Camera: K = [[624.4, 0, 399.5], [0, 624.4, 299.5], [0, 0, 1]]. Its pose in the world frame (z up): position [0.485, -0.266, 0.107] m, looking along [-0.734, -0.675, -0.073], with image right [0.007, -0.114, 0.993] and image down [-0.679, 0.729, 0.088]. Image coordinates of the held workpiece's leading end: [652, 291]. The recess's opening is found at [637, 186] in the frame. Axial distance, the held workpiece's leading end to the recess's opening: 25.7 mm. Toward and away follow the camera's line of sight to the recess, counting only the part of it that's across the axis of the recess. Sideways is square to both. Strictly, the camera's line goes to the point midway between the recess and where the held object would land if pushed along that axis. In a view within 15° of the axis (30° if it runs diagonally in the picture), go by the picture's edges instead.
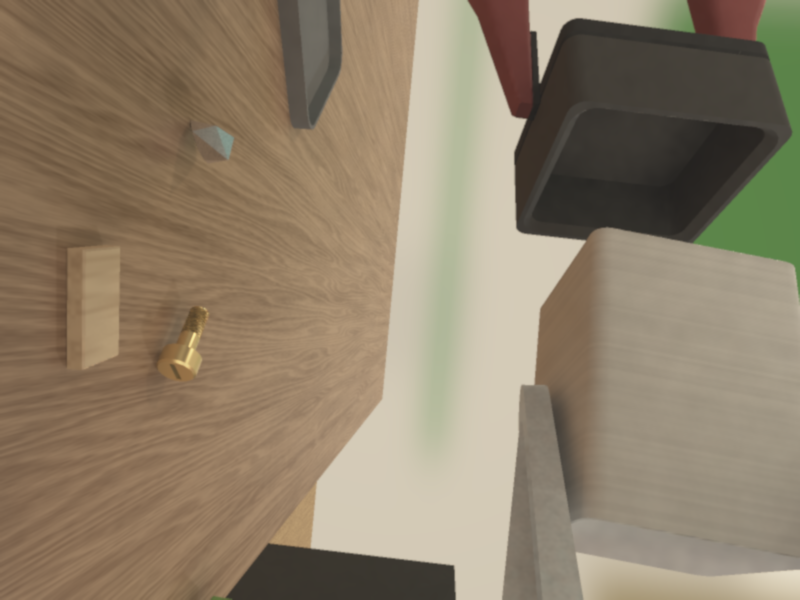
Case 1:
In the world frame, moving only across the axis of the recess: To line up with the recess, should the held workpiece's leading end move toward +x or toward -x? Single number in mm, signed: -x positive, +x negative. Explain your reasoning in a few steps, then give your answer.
Move to the right ≈ 0.1 mm, along [0.37, 0.05, 0.93]
Move further from the camera ≈ -2.5 mm, along [-0.90, -0.25, 0.37]
x: 0.1 × 0.37 + -2.5 × -0.9 = 2.3 mm
So: -2.3
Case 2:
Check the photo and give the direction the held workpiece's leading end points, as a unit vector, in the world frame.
[0.27, -0.96, 0.06]
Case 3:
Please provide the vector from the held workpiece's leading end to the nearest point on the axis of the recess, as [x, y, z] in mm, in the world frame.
[2.3, 0.6, -0.8]
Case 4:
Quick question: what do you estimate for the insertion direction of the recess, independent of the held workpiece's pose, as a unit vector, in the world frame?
[0.25, -0.97, -0.05]
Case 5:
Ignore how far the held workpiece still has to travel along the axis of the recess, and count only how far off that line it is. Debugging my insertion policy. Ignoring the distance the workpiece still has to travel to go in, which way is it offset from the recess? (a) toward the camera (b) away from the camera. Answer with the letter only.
b
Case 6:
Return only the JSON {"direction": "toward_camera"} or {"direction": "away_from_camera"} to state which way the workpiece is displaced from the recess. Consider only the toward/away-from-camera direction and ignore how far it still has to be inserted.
{"direction": "away_from_camera"}
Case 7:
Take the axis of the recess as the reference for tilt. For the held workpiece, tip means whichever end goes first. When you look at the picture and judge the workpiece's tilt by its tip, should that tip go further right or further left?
The tip should go further left.
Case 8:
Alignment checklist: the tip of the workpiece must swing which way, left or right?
left
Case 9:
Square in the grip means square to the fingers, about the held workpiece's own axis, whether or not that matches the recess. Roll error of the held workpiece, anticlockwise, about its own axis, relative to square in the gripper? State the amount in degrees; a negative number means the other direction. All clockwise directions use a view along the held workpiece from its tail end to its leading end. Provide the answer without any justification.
-10
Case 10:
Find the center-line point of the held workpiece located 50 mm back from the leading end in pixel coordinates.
[655, 542]
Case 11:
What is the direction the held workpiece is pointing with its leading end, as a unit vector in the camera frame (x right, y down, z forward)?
[0.17, -0.88, 0.45]
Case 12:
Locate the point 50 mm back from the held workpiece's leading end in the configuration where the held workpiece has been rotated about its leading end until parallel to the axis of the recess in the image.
[689, 545]
